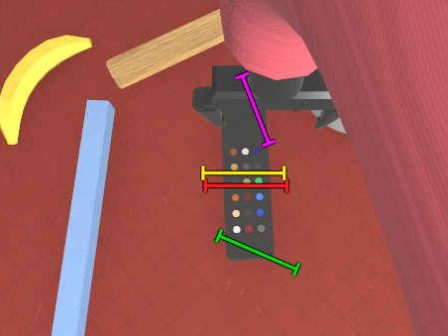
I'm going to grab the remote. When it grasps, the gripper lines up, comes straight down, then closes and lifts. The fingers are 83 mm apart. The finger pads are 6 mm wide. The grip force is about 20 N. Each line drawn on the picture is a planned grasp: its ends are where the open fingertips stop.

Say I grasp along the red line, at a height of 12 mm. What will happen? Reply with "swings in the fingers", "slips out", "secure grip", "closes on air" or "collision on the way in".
secure grip
